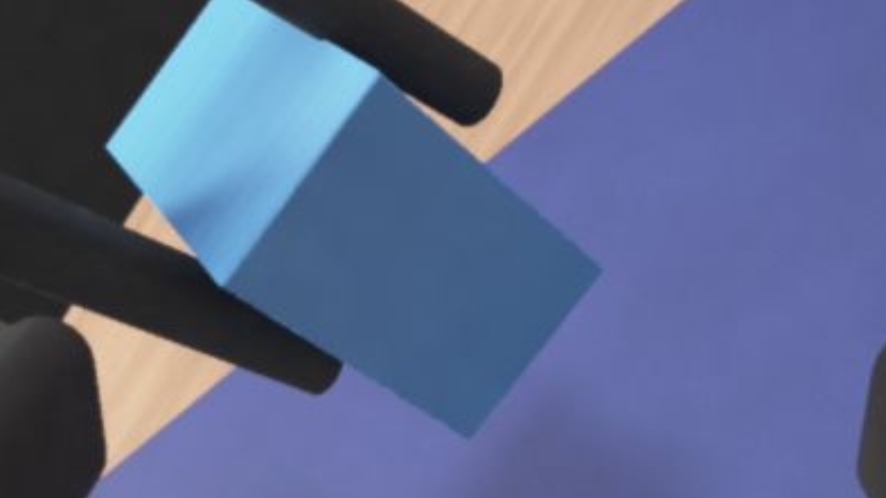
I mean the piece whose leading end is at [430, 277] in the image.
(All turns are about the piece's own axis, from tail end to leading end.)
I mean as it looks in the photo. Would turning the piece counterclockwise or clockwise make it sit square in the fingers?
counterclockwise

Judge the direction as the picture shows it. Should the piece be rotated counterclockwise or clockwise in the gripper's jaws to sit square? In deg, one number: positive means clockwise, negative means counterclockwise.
-9

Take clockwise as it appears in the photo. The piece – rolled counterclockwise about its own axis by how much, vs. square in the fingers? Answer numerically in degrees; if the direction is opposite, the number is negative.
-9
